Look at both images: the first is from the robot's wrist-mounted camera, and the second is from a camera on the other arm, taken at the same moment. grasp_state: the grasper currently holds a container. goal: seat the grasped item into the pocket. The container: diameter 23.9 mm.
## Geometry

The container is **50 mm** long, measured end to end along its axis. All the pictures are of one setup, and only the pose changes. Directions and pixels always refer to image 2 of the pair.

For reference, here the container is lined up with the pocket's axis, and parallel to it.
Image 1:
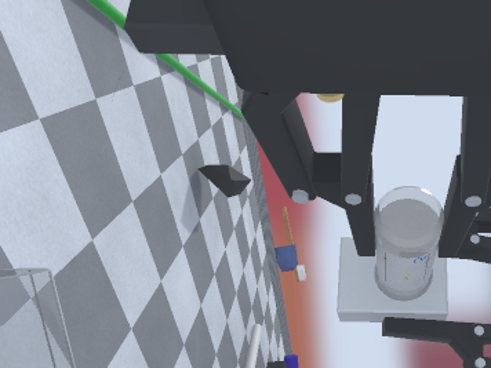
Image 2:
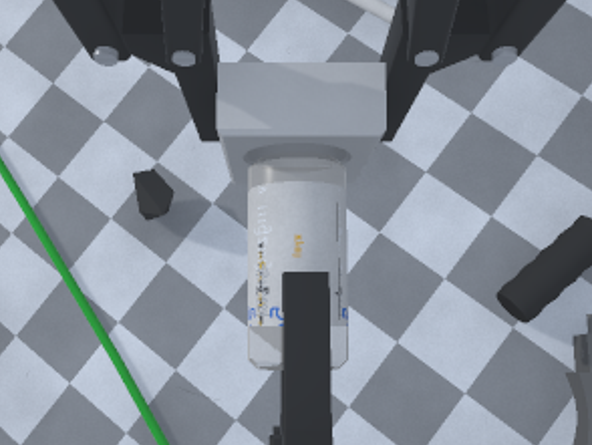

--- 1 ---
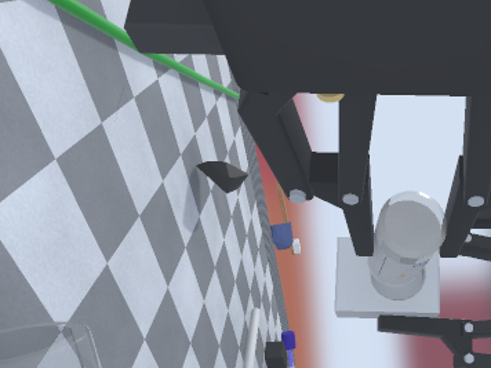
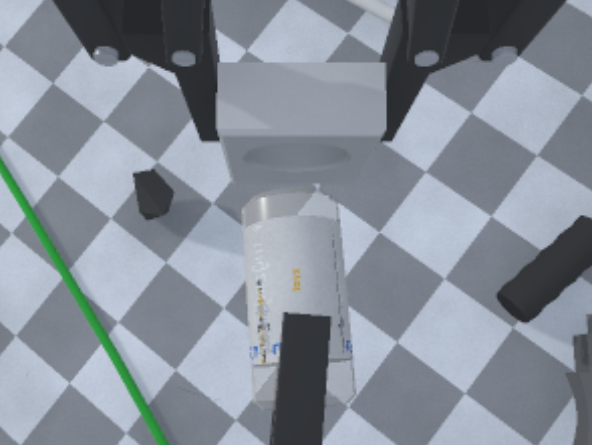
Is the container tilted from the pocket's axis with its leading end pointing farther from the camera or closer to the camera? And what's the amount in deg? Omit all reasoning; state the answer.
farther, 6.2°
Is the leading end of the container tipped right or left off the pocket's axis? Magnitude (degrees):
left, 4.0°
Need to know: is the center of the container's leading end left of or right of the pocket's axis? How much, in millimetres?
left, 1.9 mm

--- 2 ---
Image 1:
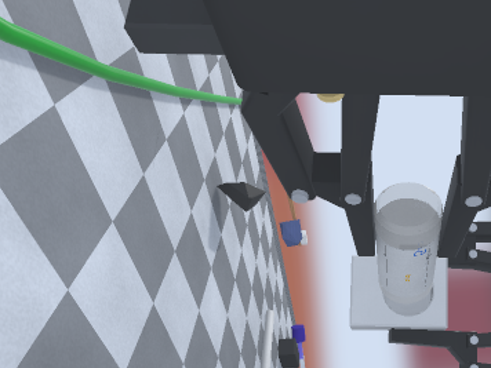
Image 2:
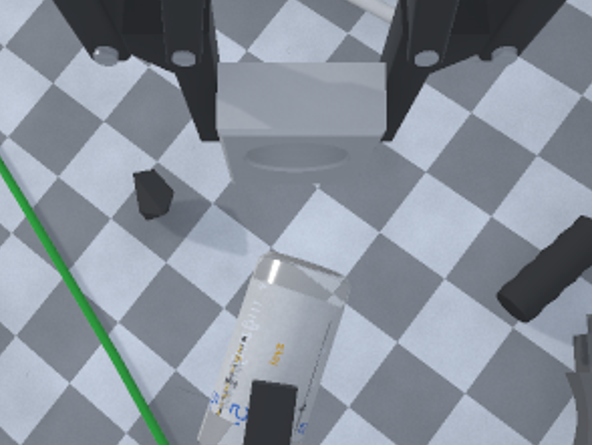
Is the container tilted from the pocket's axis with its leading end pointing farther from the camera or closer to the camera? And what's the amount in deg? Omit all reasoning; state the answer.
closer, 1.1°
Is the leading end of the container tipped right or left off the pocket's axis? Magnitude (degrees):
right, 18.6°
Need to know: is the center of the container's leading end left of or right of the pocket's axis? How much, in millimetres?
right, 2.4 mm

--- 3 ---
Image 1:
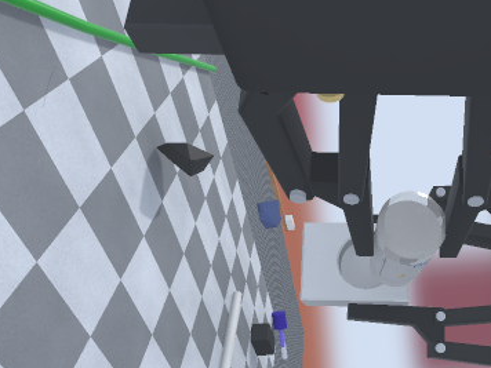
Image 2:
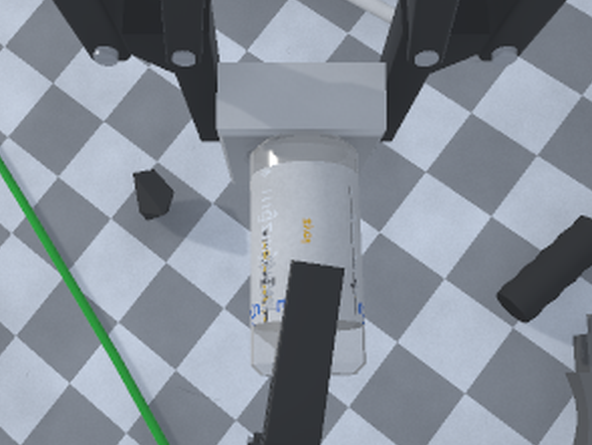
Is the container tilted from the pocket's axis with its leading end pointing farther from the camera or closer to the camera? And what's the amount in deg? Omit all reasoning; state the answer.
farther, 6.5°
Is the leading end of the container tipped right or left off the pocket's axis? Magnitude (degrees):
left, 0.9°
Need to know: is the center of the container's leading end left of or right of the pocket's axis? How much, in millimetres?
right, 1.5 mm
